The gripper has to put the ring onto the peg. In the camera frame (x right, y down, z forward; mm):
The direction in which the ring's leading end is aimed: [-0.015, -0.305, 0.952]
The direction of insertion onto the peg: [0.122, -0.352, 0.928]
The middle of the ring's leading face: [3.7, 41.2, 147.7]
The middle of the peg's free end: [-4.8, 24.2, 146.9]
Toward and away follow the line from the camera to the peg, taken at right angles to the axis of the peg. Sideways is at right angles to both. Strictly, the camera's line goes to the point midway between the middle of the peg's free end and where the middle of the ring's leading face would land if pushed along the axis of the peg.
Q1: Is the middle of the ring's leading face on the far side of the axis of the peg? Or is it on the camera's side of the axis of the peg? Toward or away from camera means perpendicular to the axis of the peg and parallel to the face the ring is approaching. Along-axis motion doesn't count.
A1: far side
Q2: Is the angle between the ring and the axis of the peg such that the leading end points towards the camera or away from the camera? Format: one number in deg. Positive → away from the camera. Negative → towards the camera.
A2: 4.5
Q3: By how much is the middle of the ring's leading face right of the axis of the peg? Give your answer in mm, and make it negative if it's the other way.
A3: 12.0
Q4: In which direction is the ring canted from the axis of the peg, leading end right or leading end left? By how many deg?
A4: 7.1 degrees left
